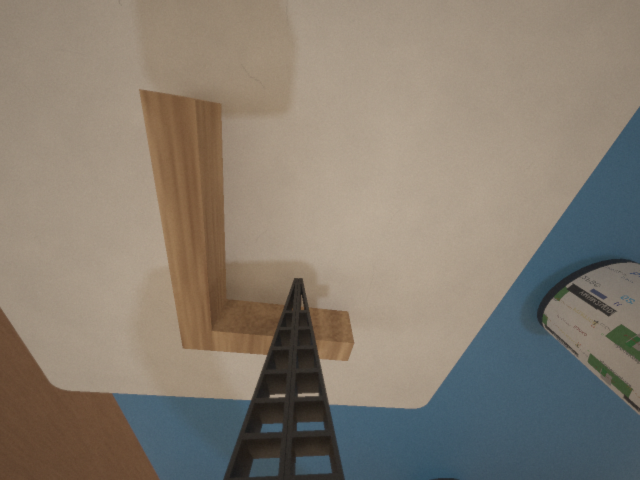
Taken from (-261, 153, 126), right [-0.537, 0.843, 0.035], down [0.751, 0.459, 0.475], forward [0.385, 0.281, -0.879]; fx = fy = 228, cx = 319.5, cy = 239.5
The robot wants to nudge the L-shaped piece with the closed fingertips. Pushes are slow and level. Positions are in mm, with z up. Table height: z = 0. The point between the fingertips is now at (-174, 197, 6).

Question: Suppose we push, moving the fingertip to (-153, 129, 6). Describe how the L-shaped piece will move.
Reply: It slides along with almost no turn.
